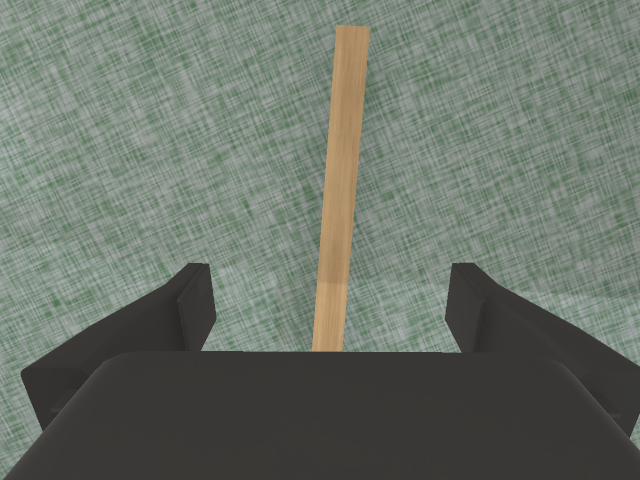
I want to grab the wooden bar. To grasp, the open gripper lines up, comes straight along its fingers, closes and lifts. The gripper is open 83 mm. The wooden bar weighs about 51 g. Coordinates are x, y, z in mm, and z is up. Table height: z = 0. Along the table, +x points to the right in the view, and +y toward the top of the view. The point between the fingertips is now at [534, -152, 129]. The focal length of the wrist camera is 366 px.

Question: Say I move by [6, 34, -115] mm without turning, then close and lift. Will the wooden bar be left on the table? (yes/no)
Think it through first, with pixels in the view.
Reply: Open fingertips: [276, 196] and [402, 195]
Their height above the table: 14 mm
Way in: clear.
The fingers overlap it by 9 mm from their tips.
Width at the pads: 21 mm
Once gripped, the pads press on it head-on.
Weight: about 51 g
Center of mass: [338, 200]
The pads can hold that.
Answer: no
